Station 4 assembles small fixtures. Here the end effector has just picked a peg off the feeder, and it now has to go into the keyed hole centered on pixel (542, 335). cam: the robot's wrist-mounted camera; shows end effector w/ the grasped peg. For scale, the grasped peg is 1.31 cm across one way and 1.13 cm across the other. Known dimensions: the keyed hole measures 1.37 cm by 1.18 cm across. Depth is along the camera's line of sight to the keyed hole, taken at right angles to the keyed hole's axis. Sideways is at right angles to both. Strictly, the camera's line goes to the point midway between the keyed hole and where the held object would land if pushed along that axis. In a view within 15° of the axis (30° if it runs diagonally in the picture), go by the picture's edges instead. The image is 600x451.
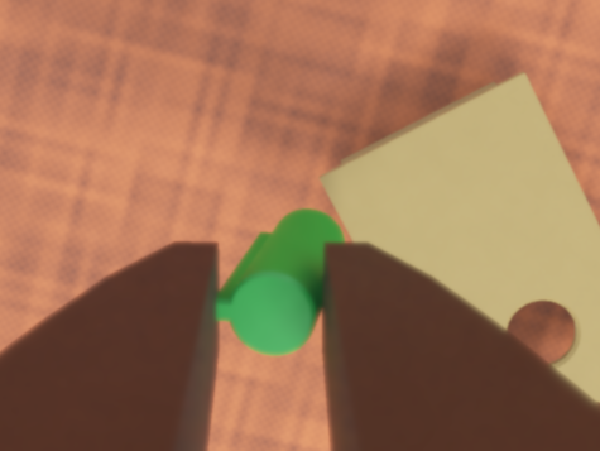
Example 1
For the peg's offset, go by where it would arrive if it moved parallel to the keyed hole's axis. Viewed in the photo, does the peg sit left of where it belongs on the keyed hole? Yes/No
Yes
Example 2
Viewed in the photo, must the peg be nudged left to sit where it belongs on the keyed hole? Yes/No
No
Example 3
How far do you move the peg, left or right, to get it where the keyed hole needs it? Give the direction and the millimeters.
29.4 mm right
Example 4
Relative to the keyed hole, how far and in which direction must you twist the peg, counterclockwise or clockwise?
Twist it 28° counterclockwise.
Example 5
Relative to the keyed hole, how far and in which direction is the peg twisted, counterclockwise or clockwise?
It's twisted 28° clockwise.
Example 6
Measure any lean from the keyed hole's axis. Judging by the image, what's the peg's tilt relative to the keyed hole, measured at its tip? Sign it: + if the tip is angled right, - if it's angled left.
11°
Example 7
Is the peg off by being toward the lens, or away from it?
Toward the lens, 31.5 mm.
